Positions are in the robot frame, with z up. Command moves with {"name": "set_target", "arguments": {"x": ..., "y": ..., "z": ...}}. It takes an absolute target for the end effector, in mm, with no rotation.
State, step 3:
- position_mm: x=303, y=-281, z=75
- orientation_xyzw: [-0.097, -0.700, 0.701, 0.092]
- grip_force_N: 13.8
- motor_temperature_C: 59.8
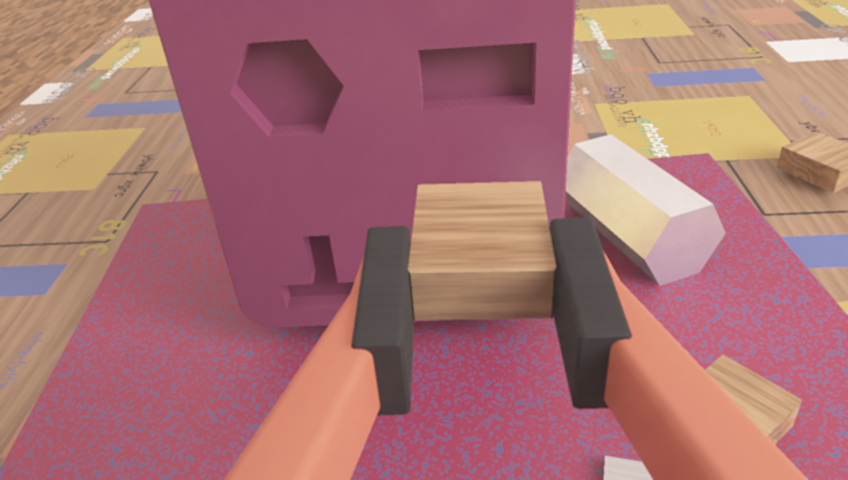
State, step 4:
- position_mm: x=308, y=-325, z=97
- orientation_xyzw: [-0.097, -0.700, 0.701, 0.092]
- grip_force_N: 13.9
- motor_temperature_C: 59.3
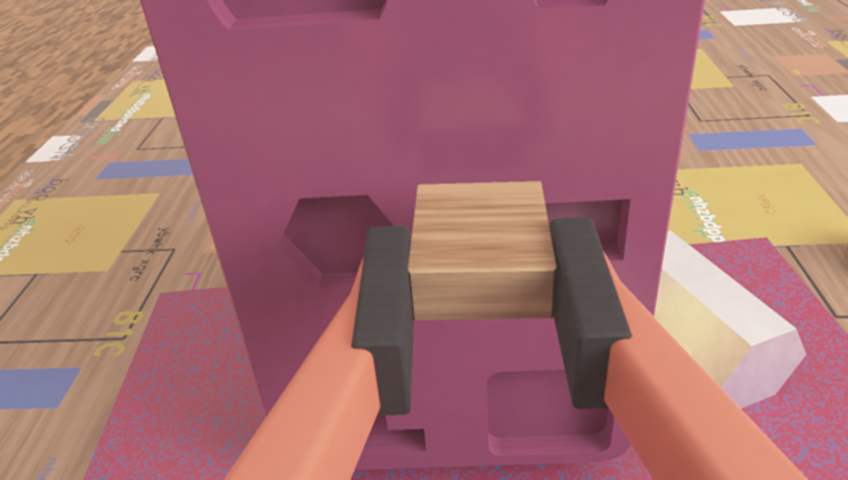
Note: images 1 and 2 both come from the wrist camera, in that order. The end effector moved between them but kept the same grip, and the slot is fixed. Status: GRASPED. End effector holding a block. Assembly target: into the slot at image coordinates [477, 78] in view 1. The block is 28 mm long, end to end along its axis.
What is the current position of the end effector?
x=308, y=-325, z=97
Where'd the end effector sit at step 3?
x=303, y=-281, z=75
